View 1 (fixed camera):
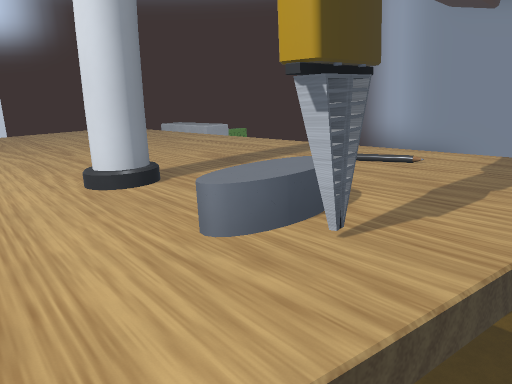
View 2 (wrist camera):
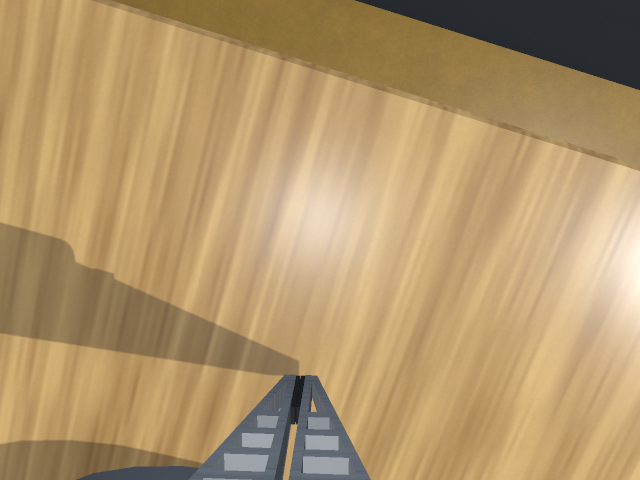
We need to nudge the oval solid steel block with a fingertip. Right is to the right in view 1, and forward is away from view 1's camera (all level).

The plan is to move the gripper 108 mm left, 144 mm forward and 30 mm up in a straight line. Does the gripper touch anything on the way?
Yes.
